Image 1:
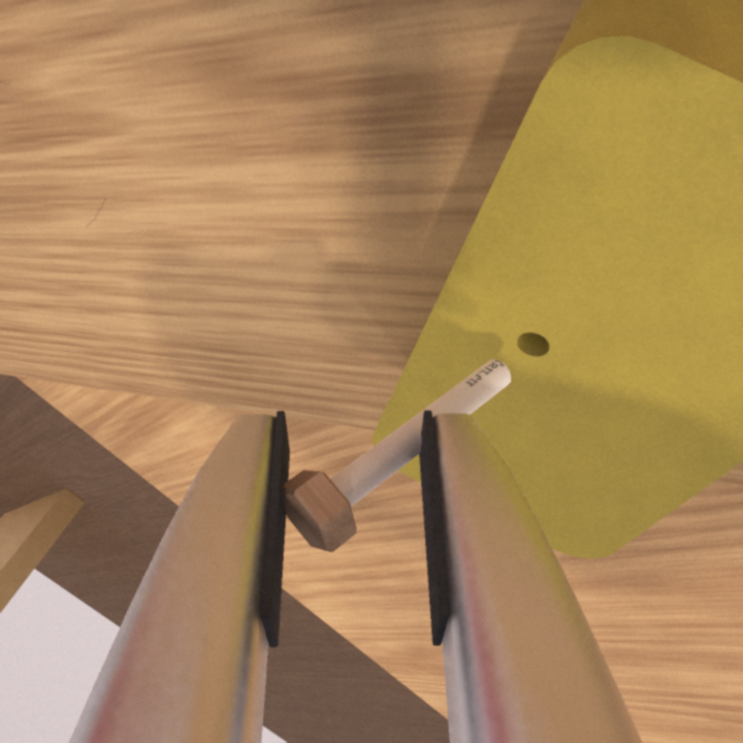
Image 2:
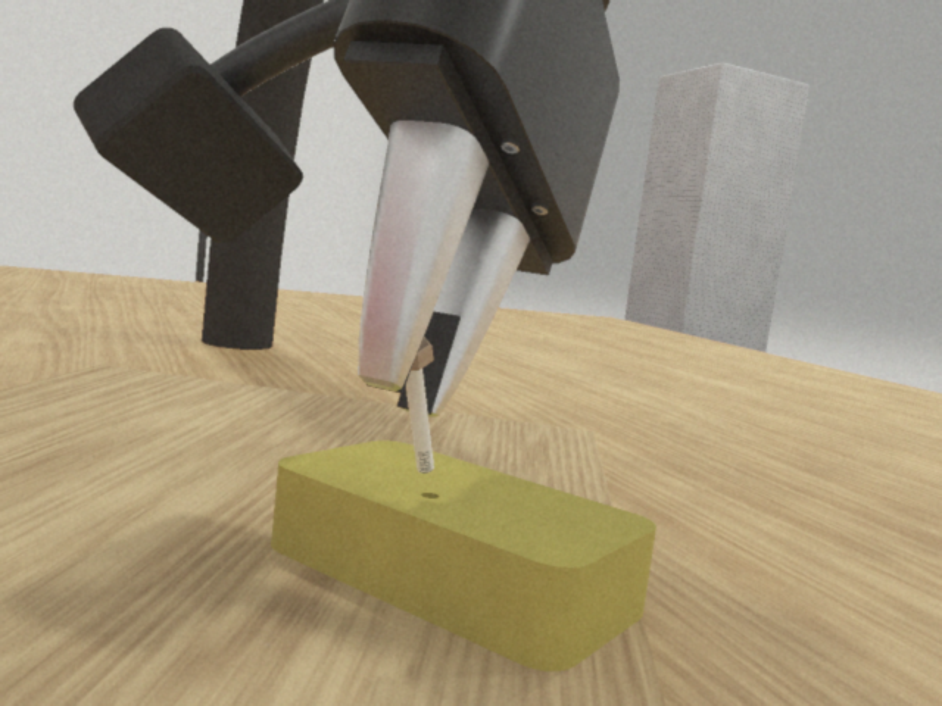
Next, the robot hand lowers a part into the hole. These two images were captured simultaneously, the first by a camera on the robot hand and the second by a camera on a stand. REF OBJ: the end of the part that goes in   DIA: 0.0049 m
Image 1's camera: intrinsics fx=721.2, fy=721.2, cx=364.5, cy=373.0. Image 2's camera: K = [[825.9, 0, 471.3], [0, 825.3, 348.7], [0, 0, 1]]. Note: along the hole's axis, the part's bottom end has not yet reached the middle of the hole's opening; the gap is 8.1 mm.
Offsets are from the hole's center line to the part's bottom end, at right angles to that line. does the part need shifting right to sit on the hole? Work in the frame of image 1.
yes

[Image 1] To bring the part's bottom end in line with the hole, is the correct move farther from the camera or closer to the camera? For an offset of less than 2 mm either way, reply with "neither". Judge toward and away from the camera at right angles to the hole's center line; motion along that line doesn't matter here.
neither

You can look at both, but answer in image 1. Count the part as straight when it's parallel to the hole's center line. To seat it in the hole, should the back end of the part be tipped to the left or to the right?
right

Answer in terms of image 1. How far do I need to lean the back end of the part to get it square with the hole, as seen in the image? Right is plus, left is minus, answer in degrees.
25°
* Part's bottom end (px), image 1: [502, 369]
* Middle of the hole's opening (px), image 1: [533, 344]
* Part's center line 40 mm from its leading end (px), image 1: [310, 515]
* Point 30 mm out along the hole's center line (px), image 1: [481, 487]
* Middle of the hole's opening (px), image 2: [429, 495]
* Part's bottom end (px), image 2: [425, 470]
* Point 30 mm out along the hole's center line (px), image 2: [441, 394]
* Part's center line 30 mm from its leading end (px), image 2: [414, 381]
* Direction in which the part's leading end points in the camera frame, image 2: [0.07, 0.87, 0.49]
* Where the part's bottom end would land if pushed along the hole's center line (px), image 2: [422, 497]
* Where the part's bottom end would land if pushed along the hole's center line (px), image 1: [515, 336]
